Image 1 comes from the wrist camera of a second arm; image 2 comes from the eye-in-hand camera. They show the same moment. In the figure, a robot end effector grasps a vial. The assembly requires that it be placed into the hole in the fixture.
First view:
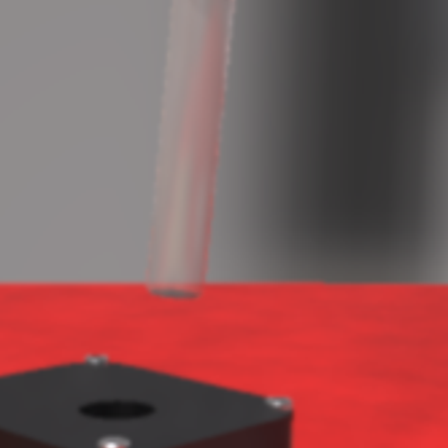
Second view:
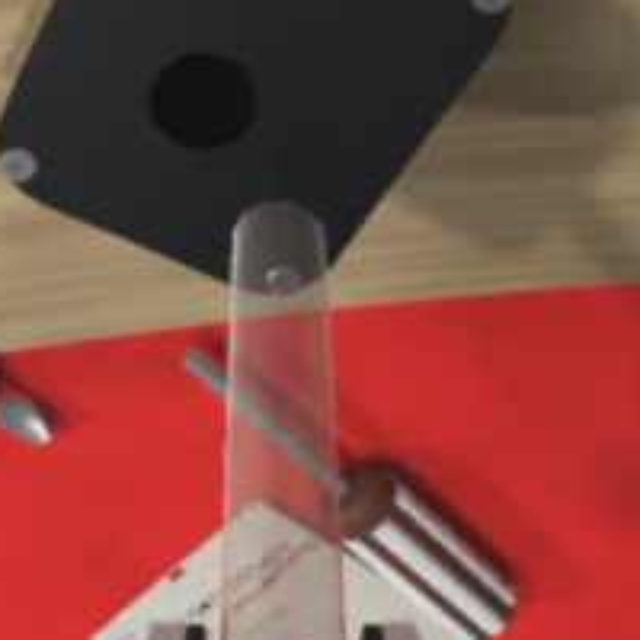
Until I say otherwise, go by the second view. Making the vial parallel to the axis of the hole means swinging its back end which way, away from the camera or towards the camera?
towards

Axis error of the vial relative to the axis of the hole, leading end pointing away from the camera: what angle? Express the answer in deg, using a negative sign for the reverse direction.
-5

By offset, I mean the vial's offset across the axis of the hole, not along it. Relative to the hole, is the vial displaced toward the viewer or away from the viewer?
Away from the viewer

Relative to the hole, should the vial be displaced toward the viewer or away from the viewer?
Toward the viewer

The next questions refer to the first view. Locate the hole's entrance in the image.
(117, 409)

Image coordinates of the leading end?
(174, 293)

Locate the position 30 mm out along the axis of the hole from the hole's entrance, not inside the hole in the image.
(117, 259)

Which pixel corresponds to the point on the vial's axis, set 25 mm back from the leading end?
(186, 169)

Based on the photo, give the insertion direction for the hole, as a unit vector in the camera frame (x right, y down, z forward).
[-0.02, 0.98, 0.21]

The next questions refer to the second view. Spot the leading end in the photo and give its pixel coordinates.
(278, 233)

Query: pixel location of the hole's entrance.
(203, 102)

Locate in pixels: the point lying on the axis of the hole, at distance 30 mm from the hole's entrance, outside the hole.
(193, 207)

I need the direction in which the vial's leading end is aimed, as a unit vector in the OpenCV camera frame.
[0.00, -0.81, 0.58]

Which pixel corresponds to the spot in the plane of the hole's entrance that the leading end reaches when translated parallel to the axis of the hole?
(276, 155)

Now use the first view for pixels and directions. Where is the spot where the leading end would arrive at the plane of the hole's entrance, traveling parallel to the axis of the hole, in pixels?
(173, 401)

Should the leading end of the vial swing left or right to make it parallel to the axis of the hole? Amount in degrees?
5 deg right

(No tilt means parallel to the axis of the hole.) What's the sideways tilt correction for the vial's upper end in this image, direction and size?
Left, 5°
